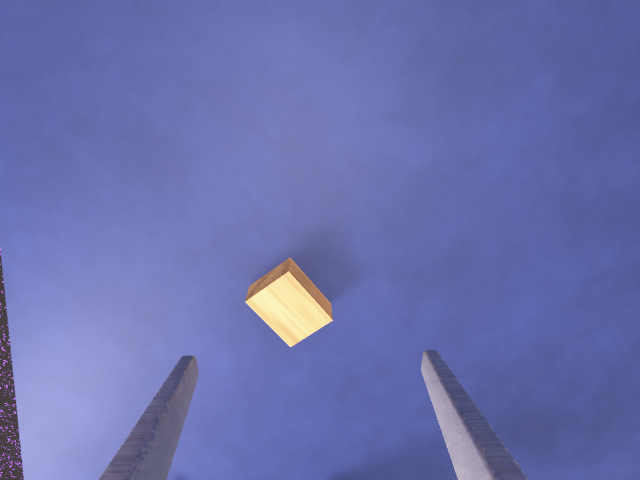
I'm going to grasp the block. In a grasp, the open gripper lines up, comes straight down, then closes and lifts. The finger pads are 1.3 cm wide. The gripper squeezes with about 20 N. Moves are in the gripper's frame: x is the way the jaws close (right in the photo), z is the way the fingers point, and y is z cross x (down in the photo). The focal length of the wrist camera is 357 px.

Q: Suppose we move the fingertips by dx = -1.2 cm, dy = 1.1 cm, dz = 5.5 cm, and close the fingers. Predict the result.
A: The fingers miss it, and close on air.

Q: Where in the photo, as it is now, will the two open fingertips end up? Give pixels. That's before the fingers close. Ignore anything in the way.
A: [206, 312] and [371, 309]

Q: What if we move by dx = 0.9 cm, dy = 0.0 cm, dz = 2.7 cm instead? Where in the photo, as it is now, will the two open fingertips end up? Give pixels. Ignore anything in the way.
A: [232, 325] and [424, 321]

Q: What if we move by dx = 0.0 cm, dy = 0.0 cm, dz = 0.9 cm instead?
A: [203, 350] and [415, 345]

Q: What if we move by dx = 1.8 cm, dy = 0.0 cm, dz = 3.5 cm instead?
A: [253, 315] and [437, 311]

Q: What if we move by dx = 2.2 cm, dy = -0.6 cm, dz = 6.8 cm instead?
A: [266, 273] and [426, 270]
